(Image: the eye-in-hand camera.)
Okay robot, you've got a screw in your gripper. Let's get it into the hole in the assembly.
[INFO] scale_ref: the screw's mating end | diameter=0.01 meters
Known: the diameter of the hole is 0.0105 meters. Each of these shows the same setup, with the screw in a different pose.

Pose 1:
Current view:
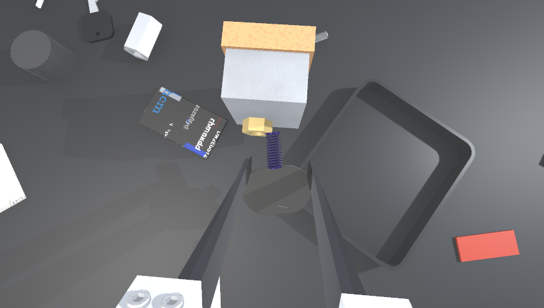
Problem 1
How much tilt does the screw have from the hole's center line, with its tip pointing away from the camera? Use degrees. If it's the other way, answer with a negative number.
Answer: -13.6

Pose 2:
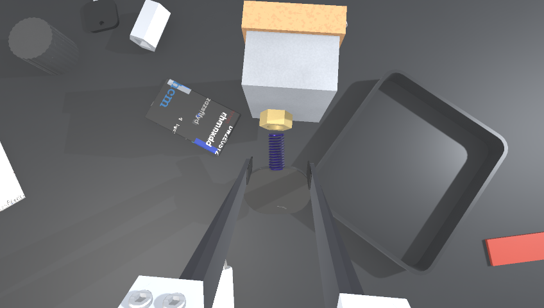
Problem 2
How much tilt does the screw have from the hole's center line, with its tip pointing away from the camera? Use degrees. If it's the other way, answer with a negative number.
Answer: -19.6

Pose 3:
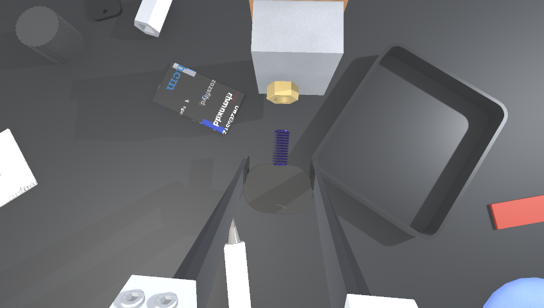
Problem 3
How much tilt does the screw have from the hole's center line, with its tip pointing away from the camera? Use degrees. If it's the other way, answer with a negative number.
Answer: 0.0
